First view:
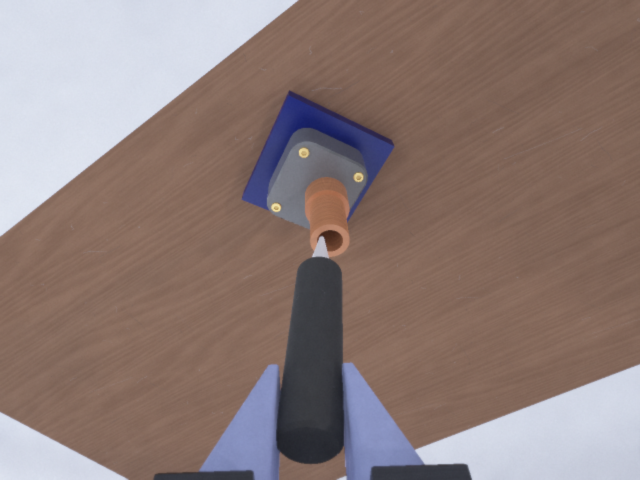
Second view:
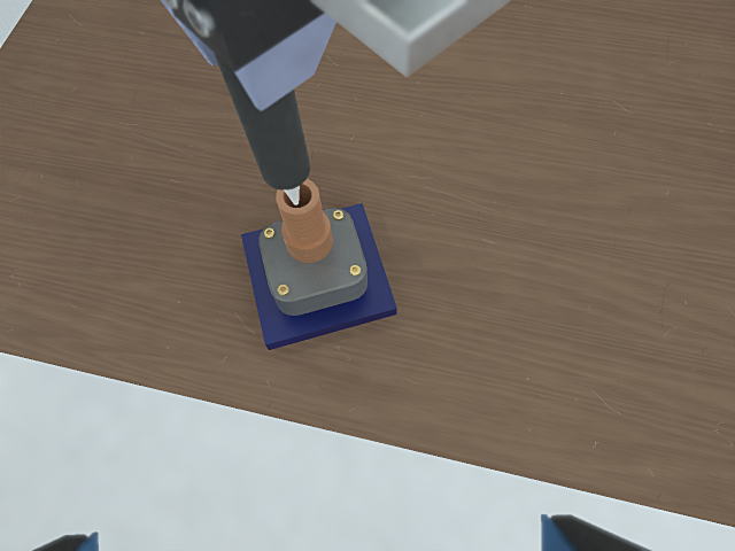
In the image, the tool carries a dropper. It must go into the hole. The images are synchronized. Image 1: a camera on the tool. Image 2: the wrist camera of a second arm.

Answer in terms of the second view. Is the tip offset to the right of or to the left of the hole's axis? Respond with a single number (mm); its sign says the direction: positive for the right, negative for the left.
-1.1
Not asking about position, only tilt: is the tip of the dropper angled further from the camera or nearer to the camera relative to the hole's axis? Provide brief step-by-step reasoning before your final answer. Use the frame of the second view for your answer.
If it were straight, the dropper would be seen about 32° from end-on
It's seen about 28° from end-on
Its tail end leans 32 - 28 = 4° nearer to the camera, so its tip points further from the camera
Answer: Further
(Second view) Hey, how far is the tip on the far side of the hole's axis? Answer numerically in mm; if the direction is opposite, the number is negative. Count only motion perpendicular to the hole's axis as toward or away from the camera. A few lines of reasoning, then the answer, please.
The second view: tip at (296, 202), hole at (297, 195)
The first view: tip at (321, 238), hole at (329, 241)
Let g be the gap along the axis, d the offset away from the second view's camera, and s the offset to the right in the second view
s ≈ -1.1 mm
In the second view it looks -2.3 mm out along the axis: 0.55 g + 0.84 d = -2.3
In the first view it looks -3.1 mm across the axis (right is positive): 0.85 d - 0.52 s = -3.1
Solving: g = 2.4 mm, d = -4.3 mm
Answer: -4.3
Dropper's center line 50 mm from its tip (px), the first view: (316, 328)
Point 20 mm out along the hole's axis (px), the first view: (332, 272)
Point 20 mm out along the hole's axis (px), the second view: (288, 162)
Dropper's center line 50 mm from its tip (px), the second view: (270, 118)
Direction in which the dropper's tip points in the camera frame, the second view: [0.01, 0.33, 0.95]
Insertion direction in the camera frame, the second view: [0.02, 0.40, 0.92]
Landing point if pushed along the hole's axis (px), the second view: (297, 206)
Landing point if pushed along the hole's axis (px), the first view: (321, 235)
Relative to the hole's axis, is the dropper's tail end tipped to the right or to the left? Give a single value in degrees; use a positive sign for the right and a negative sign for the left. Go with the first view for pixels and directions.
-4
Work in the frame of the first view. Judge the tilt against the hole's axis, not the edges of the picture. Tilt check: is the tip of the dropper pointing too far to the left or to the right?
right
